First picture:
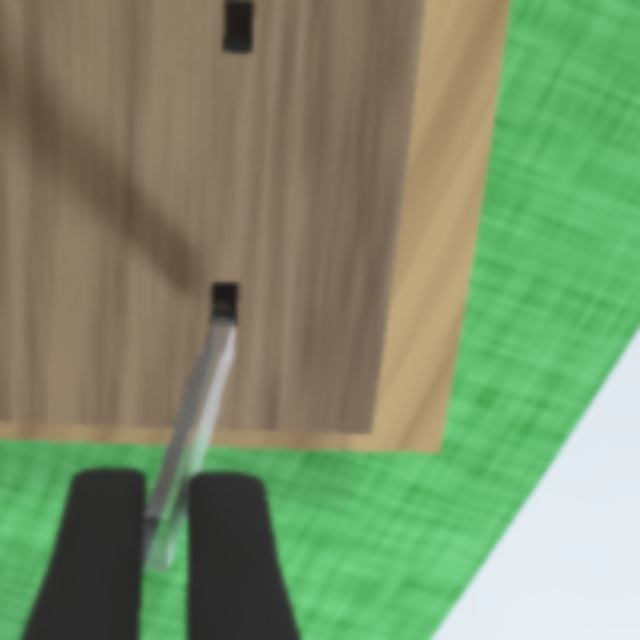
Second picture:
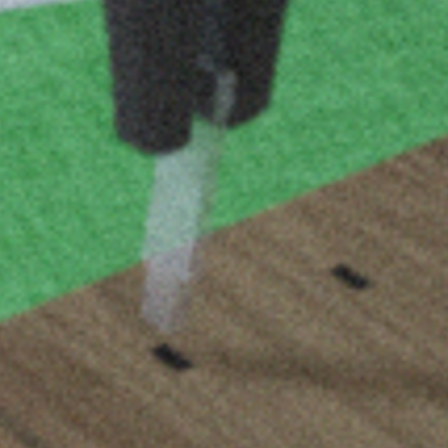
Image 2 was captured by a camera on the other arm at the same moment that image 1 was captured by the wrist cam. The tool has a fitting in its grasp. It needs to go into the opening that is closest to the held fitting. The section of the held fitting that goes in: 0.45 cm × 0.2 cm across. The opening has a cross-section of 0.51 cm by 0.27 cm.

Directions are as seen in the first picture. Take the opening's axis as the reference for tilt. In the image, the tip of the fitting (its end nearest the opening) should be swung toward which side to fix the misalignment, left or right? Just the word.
left
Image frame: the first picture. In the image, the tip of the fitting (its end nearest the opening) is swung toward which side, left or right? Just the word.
right
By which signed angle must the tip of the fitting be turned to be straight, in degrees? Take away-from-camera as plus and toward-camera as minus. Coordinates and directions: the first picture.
+3.6°
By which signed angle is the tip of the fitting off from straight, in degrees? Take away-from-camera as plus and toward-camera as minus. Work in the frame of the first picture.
-3.6°
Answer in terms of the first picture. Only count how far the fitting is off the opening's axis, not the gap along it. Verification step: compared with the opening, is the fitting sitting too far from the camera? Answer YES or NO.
YES
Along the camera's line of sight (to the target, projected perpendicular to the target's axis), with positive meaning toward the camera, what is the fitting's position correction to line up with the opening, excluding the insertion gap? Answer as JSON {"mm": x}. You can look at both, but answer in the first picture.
{"mm": 2}
